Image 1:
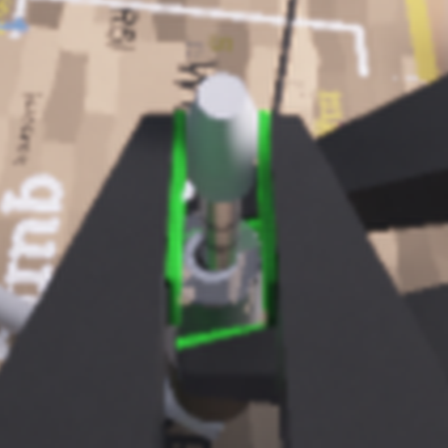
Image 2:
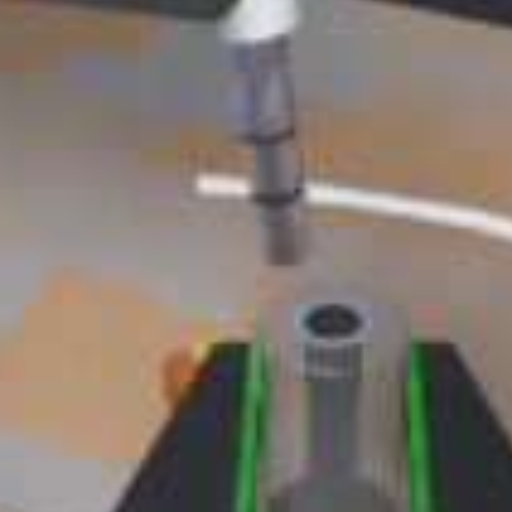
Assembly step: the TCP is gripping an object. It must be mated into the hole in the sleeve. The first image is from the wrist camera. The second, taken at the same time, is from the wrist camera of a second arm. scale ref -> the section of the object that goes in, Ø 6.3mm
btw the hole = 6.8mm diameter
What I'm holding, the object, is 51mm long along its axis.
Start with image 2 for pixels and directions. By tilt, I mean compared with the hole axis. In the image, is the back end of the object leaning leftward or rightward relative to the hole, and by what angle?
Leftward, 6°
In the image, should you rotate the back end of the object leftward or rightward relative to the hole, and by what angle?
Rightward, 6°
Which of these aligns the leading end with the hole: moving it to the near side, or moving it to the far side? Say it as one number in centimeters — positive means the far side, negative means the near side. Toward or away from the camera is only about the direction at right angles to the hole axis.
0.01
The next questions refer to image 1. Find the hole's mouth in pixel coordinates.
[212, 255]
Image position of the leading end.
[220, 255]
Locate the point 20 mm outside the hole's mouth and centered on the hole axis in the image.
[211, 191]
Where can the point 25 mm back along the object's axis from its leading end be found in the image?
[221, 185]
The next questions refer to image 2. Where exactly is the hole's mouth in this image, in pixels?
[333, 321]
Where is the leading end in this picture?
[286, 256]
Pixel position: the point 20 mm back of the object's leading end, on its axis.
[265, 103]
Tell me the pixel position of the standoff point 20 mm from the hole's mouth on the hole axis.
[333, 176]
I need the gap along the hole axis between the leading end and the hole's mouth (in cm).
0.94
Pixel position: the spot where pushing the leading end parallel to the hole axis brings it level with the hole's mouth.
[288, 323]
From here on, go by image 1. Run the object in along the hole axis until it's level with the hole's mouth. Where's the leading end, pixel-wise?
[220, 283]
